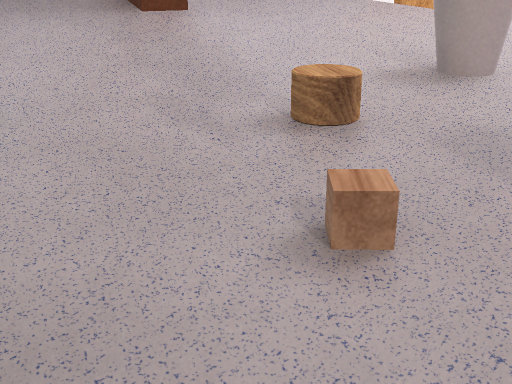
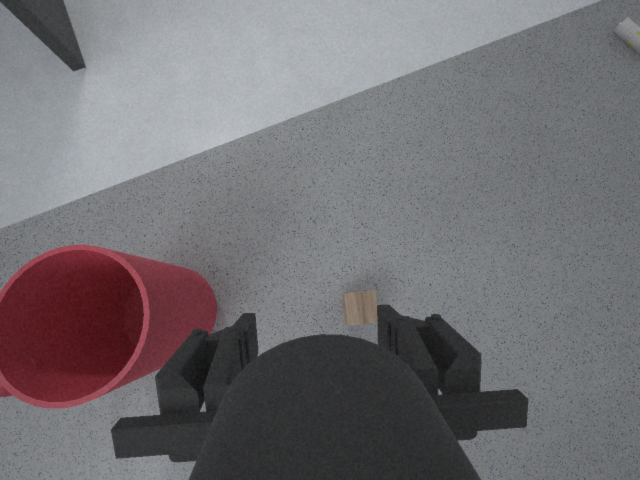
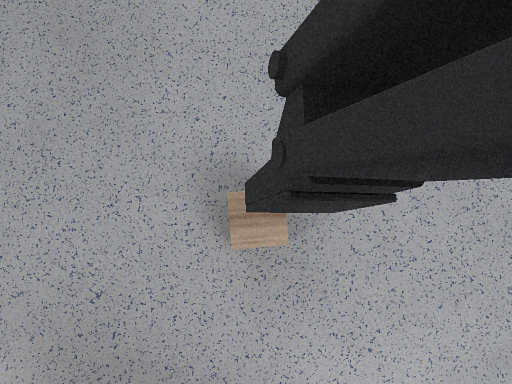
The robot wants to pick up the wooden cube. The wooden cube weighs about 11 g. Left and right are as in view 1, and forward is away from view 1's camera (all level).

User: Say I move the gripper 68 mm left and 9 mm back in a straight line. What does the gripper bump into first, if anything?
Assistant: Nothing
